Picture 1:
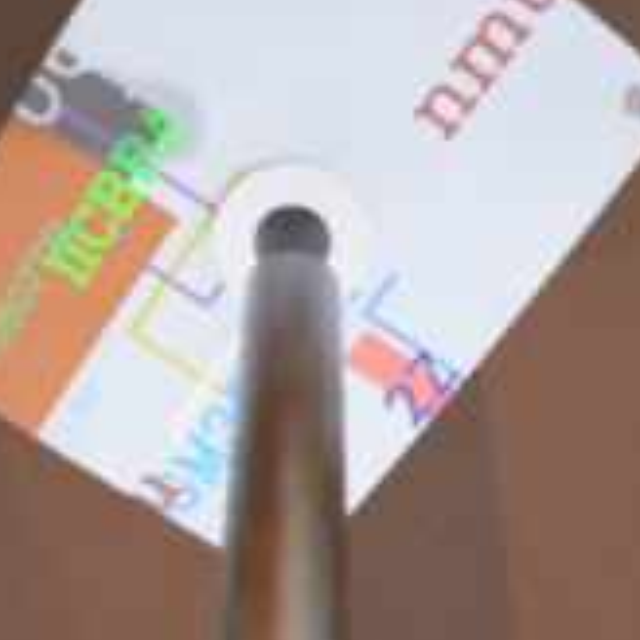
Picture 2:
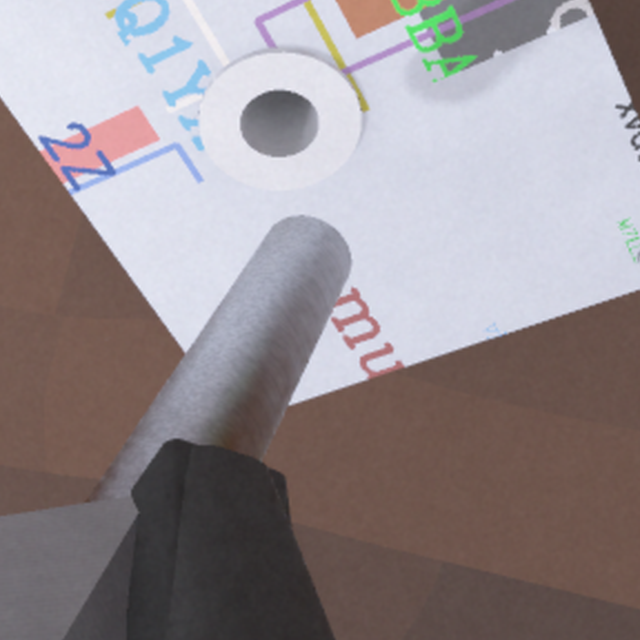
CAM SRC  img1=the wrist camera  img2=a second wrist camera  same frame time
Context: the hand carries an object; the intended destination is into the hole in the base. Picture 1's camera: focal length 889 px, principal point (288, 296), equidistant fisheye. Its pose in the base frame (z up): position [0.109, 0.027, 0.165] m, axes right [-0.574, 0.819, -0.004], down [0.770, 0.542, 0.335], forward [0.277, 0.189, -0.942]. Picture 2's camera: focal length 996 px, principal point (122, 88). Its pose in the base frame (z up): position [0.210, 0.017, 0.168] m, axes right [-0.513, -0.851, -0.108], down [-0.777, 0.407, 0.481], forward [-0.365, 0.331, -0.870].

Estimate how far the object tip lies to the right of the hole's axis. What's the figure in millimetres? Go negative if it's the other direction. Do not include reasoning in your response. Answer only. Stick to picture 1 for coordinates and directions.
0.1
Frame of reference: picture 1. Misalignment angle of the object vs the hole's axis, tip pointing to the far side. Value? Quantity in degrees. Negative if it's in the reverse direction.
-20
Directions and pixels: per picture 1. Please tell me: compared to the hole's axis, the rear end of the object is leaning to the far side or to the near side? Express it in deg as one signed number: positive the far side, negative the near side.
20
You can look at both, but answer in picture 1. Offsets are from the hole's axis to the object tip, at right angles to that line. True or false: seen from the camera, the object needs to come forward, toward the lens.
False
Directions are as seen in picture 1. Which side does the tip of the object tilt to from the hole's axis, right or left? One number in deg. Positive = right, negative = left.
1
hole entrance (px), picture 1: (292, 243)
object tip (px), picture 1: (292, 290)
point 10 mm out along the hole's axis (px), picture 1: (292, 263)
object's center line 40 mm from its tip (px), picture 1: (284, 591)
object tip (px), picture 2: (306, 256)
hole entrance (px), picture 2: (279, 124)
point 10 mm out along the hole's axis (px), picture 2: (281, 160)
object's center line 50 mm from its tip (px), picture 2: (152, 527)
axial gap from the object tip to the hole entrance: 29.9 mm
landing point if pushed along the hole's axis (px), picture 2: (296, 132)
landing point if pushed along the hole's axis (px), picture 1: (292, 224)
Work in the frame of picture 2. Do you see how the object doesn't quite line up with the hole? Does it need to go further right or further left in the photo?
It needs to go further left.
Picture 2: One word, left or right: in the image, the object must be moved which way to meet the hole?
left
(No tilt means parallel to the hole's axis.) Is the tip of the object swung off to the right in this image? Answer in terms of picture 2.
Yes.
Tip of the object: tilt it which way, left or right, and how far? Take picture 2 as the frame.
17° to the left
